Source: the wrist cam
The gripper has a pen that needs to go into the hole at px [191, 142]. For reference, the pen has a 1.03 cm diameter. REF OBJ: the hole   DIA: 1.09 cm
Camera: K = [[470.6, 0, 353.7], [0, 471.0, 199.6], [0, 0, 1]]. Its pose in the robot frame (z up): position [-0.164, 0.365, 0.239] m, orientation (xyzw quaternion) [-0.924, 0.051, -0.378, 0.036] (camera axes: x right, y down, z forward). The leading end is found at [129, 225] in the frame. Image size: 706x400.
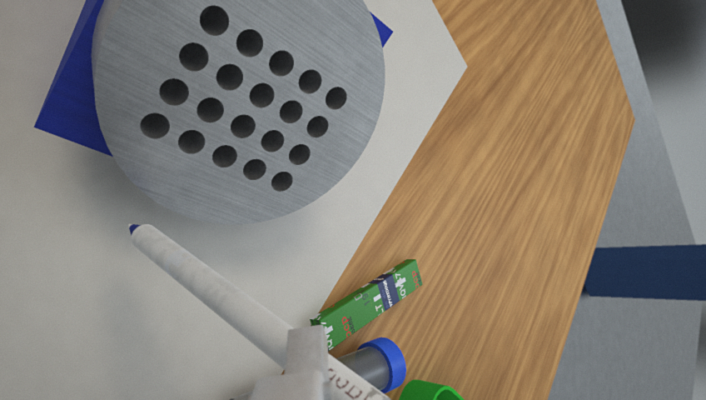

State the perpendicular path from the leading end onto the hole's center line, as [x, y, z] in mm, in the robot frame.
[19.8, 26.2, 25.2]
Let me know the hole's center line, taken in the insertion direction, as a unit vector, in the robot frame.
[0.24, 0.57, -0.78]
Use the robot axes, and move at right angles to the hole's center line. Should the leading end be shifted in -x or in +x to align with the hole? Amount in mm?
20 mm +x
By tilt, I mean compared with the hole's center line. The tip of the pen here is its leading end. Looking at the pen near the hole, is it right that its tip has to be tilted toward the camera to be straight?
Yes
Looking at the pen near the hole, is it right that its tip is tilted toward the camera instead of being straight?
No
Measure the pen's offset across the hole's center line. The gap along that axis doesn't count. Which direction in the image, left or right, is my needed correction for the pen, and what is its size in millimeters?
Right, 32 mm
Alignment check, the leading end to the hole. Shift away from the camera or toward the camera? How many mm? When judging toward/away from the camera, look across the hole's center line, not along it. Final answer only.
26 mm toward
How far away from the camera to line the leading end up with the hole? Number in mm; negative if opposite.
-26
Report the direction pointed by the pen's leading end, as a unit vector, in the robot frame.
[-0.08, 0.42, -0.91]
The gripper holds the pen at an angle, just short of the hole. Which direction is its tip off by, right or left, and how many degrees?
Left, 21 degrees
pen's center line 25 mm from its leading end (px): [158, 247]
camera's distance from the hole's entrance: 20.9 cm
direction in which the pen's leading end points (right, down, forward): [-0.73, -0.31, 0.60]
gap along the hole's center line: 9 mm
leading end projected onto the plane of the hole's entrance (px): [127, 213]
